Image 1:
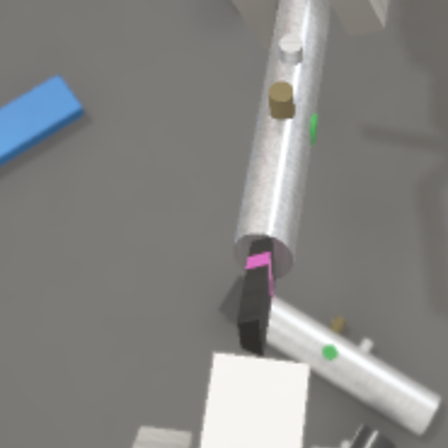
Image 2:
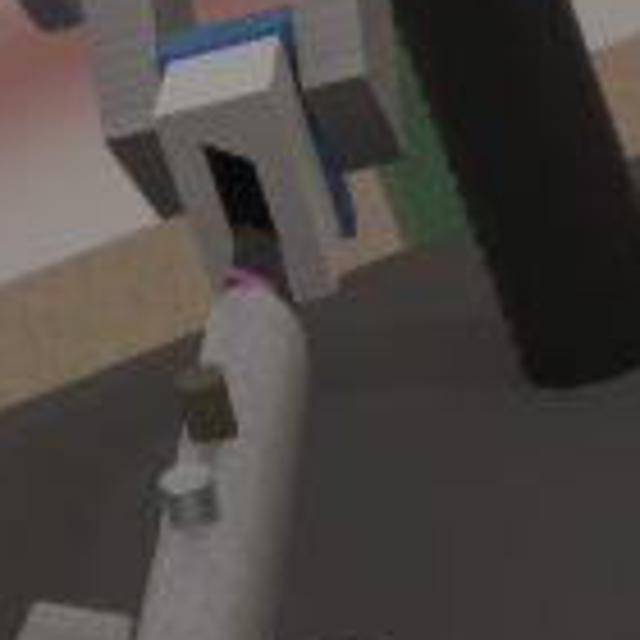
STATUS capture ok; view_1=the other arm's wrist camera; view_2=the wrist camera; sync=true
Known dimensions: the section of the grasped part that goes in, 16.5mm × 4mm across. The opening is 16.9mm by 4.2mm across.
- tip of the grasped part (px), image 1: (249, 337)
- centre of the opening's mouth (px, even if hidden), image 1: (258, 390)
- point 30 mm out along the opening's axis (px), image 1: (278, 230)
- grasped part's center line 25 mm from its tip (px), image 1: (270, 214)
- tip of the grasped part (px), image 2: (271, 279)
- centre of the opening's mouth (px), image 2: (245, 207)
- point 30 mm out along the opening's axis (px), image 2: (222, 332)
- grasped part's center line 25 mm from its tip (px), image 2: (250, 398)
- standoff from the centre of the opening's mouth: 11.0 mm
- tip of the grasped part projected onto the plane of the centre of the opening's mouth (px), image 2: (278, 236)
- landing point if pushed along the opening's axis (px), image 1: (241, 398)
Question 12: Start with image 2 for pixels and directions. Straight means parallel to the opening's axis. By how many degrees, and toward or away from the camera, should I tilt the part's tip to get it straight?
2 degrees, away from the camera.
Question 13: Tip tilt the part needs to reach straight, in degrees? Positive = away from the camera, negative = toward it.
+2°
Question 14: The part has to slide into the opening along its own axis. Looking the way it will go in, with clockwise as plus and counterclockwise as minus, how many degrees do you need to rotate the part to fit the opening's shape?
-5°
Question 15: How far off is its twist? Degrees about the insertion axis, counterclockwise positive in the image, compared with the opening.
-5
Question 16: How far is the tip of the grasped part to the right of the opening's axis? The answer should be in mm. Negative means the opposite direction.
4.5
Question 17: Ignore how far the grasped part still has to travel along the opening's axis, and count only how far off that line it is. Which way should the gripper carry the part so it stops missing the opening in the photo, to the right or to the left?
It should carry it to the left.
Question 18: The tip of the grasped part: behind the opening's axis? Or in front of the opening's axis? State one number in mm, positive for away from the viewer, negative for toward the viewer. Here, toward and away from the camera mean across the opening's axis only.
3.2
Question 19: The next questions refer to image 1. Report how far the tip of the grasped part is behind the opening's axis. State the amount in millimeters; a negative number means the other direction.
4.8
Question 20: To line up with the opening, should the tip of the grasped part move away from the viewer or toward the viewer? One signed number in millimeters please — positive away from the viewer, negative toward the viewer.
-4.8
